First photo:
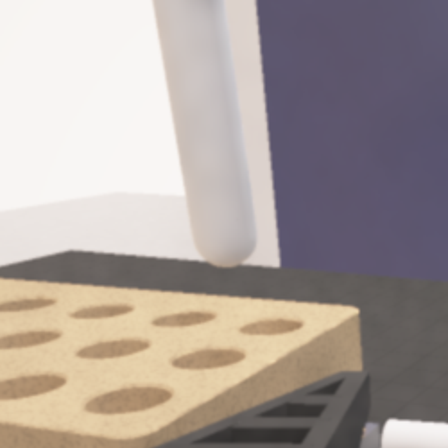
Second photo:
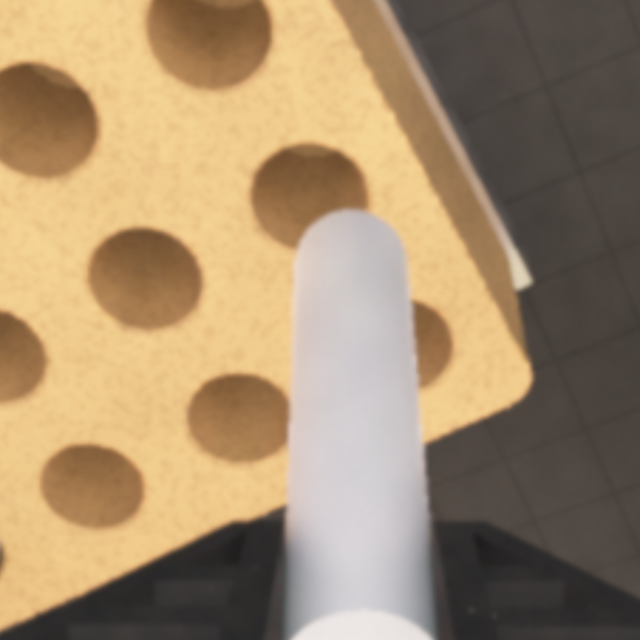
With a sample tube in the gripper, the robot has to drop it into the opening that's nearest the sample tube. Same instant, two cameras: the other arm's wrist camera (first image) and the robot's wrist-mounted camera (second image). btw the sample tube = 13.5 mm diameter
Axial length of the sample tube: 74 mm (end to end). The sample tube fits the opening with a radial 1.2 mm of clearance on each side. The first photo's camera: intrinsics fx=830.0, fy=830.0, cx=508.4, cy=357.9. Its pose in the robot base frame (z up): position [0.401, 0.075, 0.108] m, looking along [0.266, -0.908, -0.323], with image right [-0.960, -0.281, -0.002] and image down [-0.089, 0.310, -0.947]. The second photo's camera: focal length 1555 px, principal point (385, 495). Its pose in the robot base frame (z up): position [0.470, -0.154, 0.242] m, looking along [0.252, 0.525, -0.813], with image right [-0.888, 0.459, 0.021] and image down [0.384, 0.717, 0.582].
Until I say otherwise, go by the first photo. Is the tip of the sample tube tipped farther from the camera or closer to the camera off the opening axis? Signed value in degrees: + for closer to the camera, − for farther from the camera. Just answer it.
-2
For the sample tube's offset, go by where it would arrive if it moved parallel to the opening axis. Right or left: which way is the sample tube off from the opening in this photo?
It's off to the right.
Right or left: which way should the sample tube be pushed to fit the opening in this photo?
It should be pushed to the left.
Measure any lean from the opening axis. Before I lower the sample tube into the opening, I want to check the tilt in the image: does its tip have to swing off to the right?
No
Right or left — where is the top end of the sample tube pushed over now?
It is pushed over to the left.
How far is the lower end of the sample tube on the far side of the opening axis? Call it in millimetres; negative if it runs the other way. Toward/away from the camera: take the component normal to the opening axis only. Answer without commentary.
-3
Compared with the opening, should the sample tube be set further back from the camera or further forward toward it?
Further back
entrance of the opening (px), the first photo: (208, 357)
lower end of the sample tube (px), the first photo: (229, 265)
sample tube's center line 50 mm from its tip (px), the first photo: (191, 18)
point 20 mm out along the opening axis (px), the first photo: (198, 270)
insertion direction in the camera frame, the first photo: [0.00, 0.95, 0.32]
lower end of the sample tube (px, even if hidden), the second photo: (350, 239)
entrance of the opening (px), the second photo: (309, 200)
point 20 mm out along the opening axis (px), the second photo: (306, 269)
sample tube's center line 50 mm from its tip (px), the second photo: (356, 493)
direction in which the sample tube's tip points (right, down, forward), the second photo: [-0.03, -0.62, 0.78]
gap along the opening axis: 21 mm
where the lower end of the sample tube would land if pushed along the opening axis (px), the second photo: (350, 167)
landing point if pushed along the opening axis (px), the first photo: (240, 357)
